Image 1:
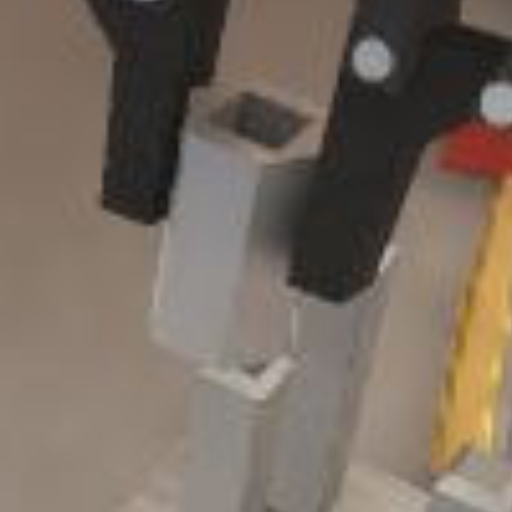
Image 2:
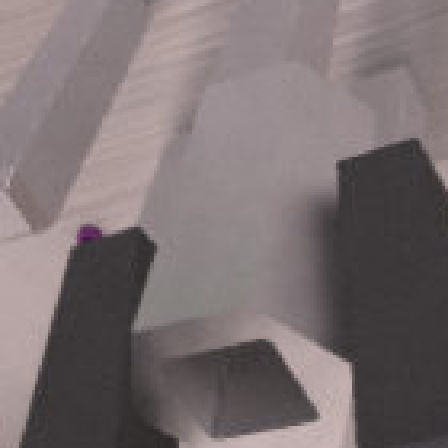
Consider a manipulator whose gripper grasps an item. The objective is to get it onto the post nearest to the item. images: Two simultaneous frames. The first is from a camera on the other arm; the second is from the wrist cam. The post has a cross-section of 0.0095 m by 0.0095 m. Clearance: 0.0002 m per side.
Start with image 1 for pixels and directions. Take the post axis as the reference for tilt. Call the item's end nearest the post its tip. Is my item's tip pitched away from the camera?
No.
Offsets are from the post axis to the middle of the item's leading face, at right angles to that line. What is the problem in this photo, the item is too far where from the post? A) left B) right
A
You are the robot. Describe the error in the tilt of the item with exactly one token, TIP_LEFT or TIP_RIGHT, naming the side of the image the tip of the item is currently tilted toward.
TIP_LEFT
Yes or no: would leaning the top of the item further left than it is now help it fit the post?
yes
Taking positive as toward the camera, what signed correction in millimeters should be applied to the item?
+0.8 mm
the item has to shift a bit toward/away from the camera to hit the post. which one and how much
toward, 0.8 mm
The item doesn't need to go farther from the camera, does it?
No, it doesn't.
